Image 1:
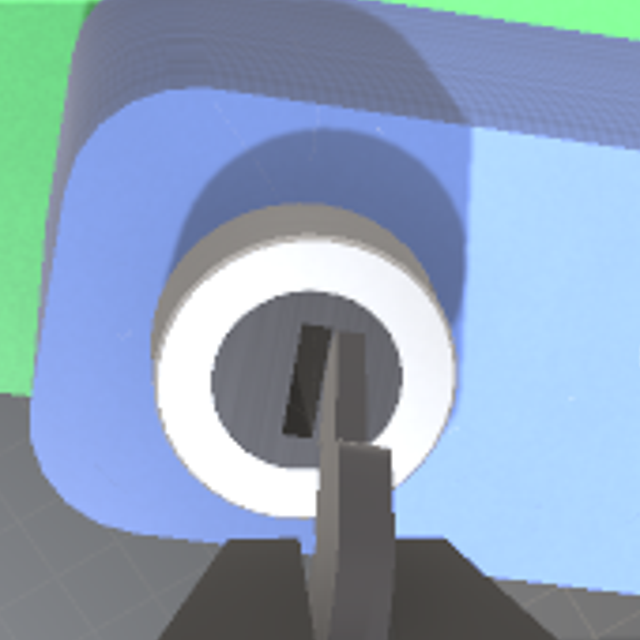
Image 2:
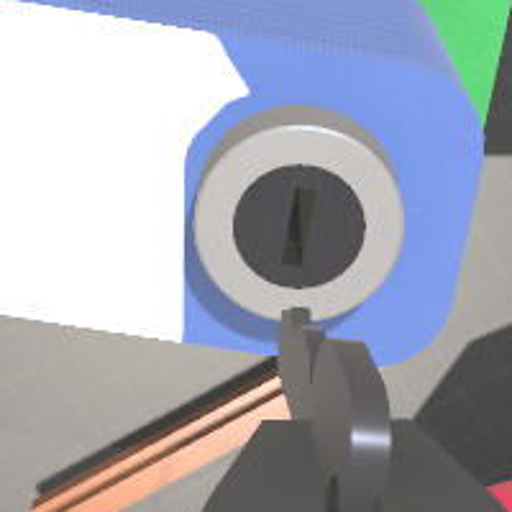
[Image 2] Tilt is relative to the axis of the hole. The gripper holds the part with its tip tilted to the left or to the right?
The tip is tilted to the left.

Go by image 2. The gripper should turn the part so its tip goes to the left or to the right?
So the tip goes to the right.

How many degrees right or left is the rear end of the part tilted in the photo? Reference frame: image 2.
7° right.

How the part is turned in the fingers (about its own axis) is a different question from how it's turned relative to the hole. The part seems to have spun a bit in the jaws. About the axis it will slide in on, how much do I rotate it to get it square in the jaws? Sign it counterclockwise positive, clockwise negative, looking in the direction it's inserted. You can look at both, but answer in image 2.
8°

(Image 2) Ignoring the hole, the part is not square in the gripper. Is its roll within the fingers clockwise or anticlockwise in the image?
Clockwise

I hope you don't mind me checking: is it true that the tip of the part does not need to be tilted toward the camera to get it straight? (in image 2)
No

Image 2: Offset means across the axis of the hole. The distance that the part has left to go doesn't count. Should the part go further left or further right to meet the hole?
right

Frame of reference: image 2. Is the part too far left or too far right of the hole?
left

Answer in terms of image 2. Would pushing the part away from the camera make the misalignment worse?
Yes

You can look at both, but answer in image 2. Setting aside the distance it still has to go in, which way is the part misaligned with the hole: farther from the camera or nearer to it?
Farther

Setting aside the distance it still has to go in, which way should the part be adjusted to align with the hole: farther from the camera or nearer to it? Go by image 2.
Nearer
